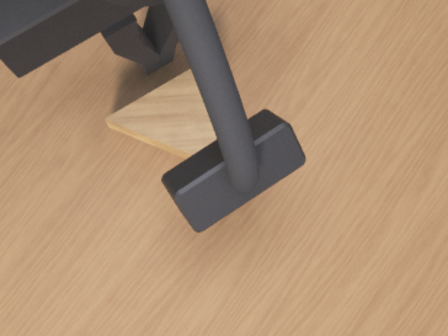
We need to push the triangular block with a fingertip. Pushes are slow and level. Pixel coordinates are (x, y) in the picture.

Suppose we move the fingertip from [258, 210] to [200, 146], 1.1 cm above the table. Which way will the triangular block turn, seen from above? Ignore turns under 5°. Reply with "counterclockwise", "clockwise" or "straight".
straight
